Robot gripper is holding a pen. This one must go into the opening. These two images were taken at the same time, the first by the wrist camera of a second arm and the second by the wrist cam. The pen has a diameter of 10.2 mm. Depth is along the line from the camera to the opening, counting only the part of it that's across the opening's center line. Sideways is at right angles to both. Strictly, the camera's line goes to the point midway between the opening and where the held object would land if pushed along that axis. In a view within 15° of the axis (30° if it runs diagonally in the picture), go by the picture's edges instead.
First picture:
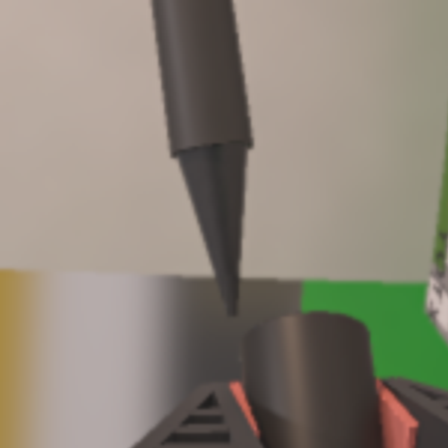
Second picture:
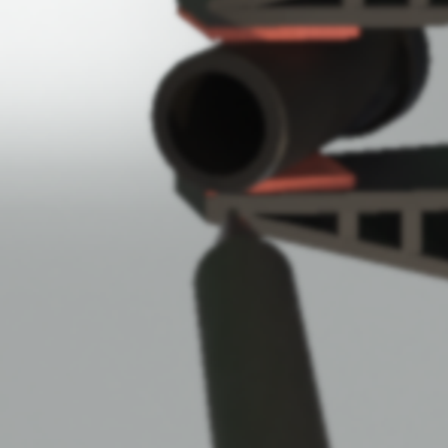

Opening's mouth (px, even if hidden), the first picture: [304, 338]
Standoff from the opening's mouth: 1.8 mm
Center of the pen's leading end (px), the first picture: [232, 316]
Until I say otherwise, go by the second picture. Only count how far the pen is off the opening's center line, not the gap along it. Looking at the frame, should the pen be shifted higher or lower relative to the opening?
Higher
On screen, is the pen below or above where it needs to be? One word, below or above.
below
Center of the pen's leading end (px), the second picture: [232, 211]
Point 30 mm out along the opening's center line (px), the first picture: [282, 141]
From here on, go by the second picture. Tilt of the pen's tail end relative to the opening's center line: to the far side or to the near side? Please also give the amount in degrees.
Near side, 19.9°
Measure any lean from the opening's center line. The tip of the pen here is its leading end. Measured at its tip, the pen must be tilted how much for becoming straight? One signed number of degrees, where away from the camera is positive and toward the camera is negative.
-19.9°
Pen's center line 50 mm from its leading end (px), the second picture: [264, 410]
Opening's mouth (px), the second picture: [216, 124]
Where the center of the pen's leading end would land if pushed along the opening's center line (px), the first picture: [233, 330]
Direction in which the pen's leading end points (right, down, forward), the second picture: [-0.13, -0.39, 0.91]
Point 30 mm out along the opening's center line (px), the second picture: [91, 186]
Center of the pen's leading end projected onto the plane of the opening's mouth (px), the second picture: [238, 208]
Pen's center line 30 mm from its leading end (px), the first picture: [201, 71]
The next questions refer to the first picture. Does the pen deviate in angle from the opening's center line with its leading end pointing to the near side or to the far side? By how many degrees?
Far side, 27.2°
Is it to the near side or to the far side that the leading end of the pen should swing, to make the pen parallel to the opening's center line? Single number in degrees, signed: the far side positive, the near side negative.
-27.2
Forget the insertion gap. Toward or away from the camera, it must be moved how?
Away from the camera
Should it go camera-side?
No.
